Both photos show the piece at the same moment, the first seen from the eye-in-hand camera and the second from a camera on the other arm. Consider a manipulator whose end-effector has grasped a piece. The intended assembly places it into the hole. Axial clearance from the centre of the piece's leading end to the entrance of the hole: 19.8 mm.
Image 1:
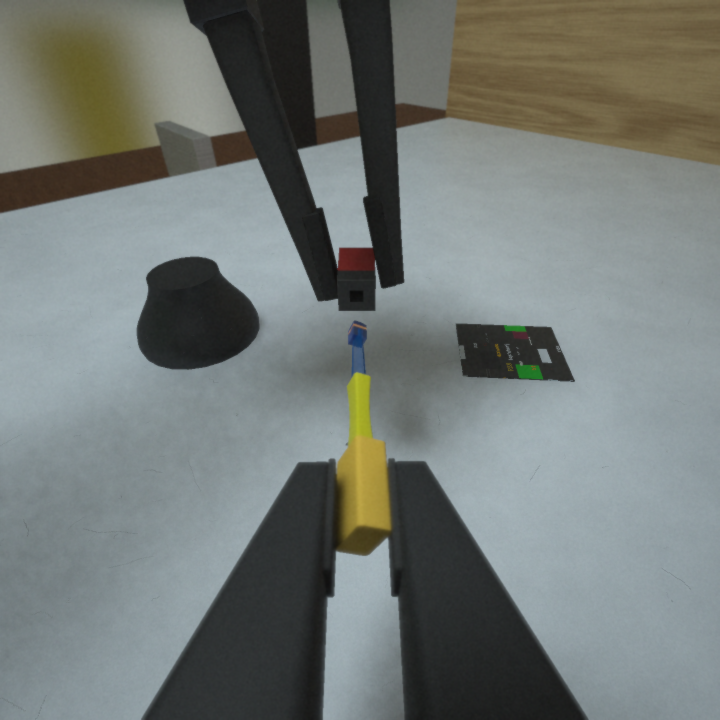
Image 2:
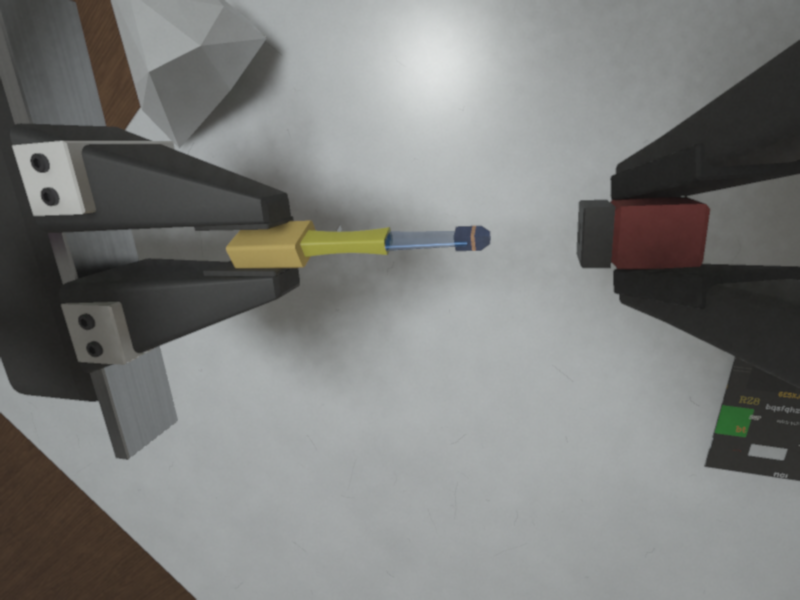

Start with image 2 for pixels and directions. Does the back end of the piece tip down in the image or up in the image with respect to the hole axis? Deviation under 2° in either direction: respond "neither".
neither
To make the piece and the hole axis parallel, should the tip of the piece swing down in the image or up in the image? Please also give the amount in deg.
1.0° down
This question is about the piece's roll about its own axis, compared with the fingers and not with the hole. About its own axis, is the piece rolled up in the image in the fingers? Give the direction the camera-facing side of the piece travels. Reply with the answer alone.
no
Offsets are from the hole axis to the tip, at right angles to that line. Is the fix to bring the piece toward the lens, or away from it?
Away from the lens, 3.2 mm.
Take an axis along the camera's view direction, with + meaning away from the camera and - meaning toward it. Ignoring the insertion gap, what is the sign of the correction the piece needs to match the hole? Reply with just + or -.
+
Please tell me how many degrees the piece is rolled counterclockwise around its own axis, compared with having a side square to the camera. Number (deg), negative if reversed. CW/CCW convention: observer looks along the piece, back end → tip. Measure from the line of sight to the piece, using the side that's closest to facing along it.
-34.7
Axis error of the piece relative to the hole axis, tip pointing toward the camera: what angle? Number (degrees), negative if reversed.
+0.4
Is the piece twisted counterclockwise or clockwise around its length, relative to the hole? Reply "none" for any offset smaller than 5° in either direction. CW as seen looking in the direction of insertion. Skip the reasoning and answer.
clockwise
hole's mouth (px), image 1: (356, 296)
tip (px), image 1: (357, 324)
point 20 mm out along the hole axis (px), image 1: (356, 332)
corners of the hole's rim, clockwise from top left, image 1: (349, 290), (363, 290), (363, 302), (349, 302)
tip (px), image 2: (490, 237)
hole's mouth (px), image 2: (579, 232)
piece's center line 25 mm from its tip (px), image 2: (388, 241)
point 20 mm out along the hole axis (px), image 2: (490, 234)
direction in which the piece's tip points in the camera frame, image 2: [0.96, 0.00, -0.28]
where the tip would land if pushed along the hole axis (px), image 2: (580, 236)
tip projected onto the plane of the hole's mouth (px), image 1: (357, 288)
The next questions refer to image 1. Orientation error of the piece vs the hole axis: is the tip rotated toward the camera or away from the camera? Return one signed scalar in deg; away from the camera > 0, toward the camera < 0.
-0.2
